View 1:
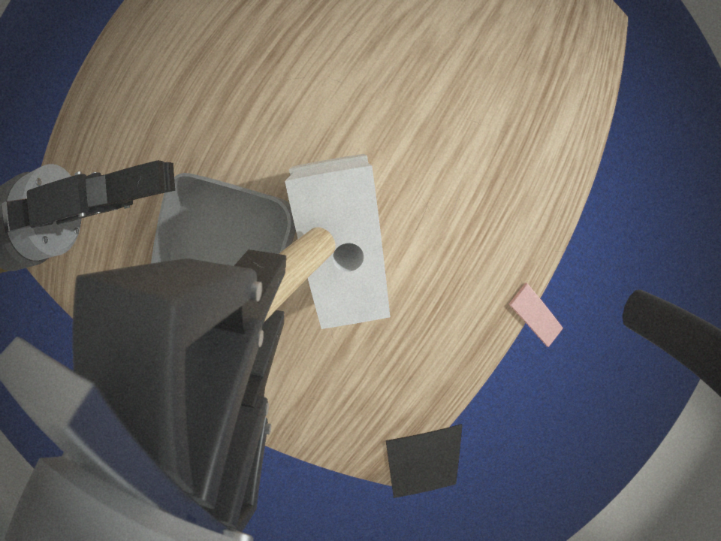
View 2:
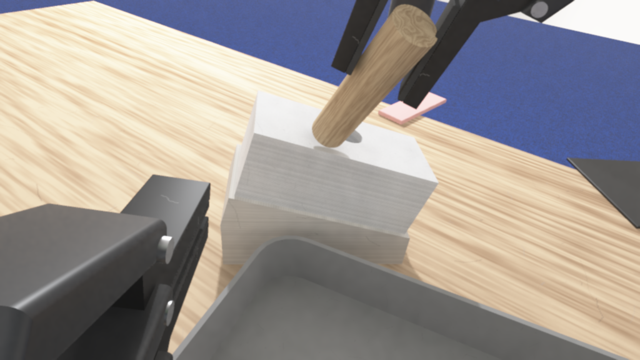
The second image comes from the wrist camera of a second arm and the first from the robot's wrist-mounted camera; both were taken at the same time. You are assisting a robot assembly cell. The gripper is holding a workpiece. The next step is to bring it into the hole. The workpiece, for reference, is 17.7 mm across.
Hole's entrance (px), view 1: [348, 257]
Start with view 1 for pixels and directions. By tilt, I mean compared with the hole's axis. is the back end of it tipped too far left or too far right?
left
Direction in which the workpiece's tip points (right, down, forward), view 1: [0.39, -0.50, 0.78]
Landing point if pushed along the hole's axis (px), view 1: [321, 239]
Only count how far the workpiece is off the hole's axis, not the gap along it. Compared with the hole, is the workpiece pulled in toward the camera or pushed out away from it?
Pulled in
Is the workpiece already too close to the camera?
Yes
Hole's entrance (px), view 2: [347, 133]
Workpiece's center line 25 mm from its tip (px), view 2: [351, 104]
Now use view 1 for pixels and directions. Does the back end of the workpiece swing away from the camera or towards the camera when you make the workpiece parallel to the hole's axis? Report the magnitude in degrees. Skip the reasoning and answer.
6 degrees towards
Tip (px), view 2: [328, 131]
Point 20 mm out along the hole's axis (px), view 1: [350, 273]
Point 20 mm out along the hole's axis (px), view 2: [362, 100]
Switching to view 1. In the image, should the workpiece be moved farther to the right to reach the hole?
Yes
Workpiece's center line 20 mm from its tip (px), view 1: [300, 259]
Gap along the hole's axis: 4.4 mm
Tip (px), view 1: [320, 242]
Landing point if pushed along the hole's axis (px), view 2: [325, 139]
